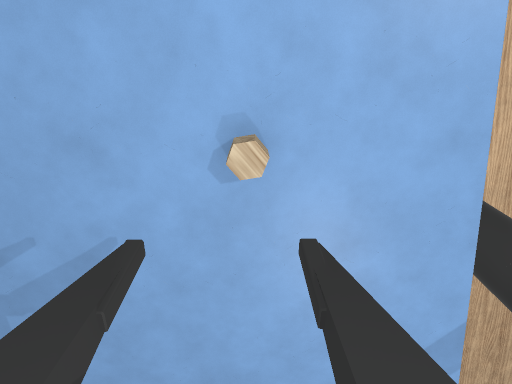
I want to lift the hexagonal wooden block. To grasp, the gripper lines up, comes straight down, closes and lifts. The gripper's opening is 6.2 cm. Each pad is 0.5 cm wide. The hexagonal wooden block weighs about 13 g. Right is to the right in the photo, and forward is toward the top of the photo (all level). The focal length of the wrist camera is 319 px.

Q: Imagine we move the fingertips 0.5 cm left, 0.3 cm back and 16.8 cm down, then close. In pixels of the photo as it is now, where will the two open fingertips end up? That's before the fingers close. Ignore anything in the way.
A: (194, 145) and (264, 145)

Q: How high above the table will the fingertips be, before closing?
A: 0.6 cm

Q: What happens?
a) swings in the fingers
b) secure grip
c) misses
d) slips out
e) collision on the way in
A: e
